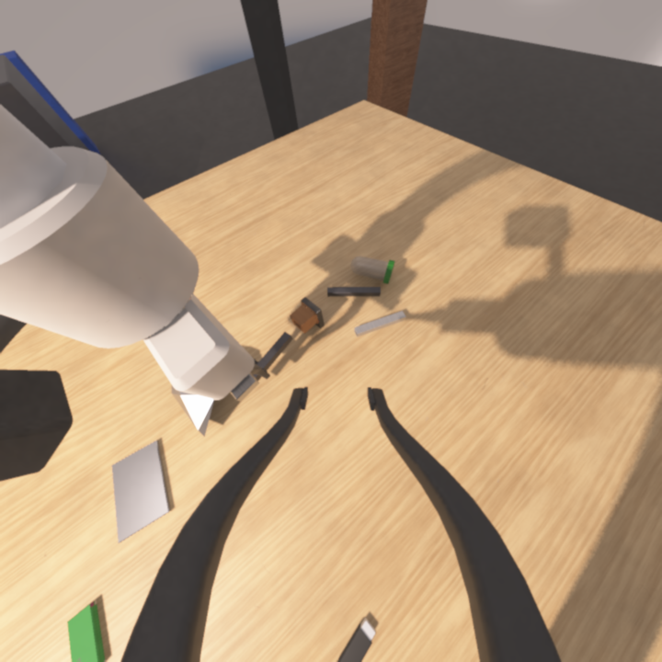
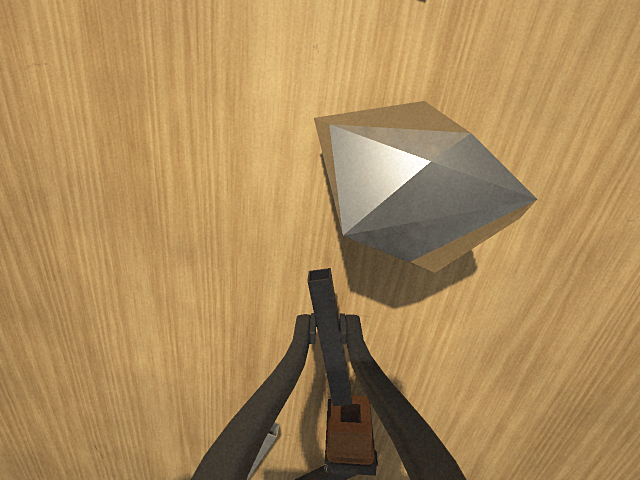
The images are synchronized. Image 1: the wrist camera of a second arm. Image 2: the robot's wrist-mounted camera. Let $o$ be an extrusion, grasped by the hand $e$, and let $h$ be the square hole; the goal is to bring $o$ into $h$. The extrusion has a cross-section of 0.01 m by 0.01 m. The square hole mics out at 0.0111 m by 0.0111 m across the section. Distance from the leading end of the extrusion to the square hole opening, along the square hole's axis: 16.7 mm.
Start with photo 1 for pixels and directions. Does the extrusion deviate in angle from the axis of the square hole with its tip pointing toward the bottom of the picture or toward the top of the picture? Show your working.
Tip at [289, 335]
50 mm back along its center line: [259, 369]
If it were straight, that would be at [255, 365]
The difference has a component of 6.0 px toward the bottom of the picture
At about 0.92 px/mm, that's 6.0 / 0.92 = 6.5 mm
Its back end leans asin(6.5 / 50) = 7° that way, so its tip points toward the top of the picture
Answer: up
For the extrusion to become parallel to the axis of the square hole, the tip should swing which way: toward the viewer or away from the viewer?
toward
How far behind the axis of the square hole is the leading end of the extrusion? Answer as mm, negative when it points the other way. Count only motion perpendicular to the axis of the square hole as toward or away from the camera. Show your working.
Photo 1: tip at [289, 335], square hole at [297, 324]
Photo 2: tip at [342, 396], square hole at [350, 412]
Let g be the gap along the axis, d the offset away from photo 1's camera, and s the offset downward in photo 1
s ≈ 2.6 mm
In photo 1 it looks 15.3 mm out along the axis: 0.98 g + 0.19 d = 15.3
In photo 2 it looks 6.8 mm out along the axis: 0.6 g + 0.72 d + 0.34 s = 6.8
Solving: g = 16.7 mm, d = -5.7 mm
Answer: -5.7
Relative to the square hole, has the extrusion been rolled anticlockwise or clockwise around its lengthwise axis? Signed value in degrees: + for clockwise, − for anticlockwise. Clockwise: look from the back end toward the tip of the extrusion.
-3
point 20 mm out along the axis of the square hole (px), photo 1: [284, 335]
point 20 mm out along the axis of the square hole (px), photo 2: [351, 386]
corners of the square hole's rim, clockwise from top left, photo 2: [340, 403], [360, 404], [361, 423], [340, 421]
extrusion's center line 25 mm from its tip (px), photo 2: [335, 360]
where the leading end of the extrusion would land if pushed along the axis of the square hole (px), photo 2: [341, 418]
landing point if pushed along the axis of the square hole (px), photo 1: [299, 325]
